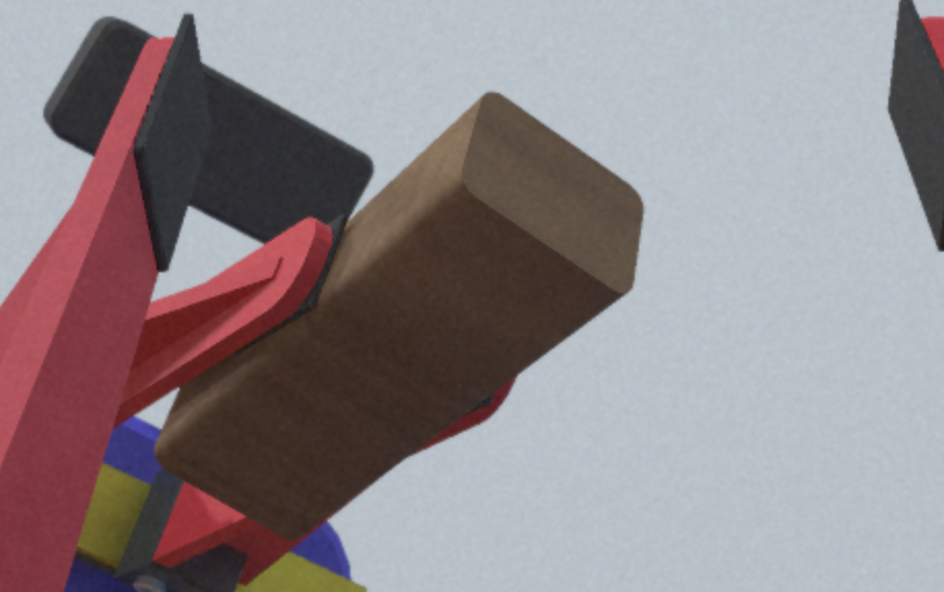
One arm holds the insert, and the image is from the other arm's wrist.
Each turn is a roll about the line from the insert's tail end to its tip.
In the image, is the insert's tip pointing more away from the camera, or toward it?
toward
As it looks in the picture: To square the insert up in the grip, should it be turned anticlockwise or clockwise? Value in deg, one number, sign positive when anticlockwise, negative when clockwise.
+4
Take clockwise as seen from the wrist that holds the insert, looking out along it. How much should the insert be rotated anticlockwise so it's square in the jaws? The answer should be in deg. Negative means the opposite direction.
-4
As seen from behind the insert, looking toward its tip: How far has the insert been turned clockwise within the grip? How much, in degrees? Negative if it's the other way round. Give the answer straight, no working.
-4
